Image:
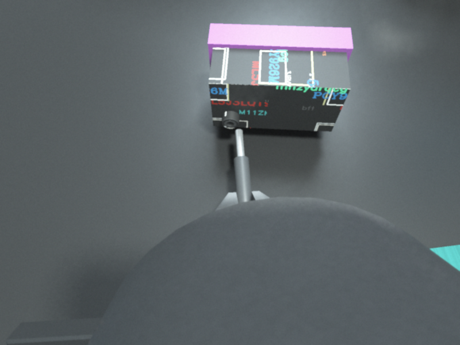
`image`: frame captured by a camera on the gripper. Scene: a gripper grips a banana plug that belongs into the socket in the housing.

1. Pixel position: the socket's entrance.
[230, 124]

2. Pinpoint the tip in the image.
[238, 130]

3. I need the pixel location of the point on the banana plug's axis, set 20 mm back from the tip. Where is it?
[241, 162]

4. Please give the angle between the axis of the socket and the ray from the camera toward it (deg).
56.1°

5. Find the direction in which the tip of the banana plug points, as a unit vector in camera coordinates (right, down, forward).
[-0.05, -0.89, 0.46]

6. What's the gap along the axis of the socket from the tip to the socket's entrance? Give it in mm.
3.4 mm

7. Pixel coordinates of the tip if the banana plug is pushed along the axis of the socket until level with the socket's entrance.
[239, 125]

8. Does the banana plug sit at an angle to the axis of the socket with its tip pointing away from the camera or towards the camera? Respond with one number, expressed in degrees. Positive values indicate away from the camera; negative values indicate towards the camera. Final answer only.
+0.5

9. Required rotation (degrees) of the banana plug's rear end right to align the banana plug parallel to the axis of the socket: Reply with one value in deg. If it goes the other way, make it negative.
-7.2

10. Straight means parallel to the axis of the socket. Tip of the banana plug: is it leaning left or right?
Left.

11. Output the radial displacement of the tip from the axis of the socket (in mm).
4.9 mm
